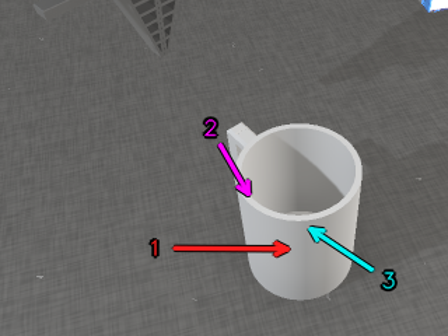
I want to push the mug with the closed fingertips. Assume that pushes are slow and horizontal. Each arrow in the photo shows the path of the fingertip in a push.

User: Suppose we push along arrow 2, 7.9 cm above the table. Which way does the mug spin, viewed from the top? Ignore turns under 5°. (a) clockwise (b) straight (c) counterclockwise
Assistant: c
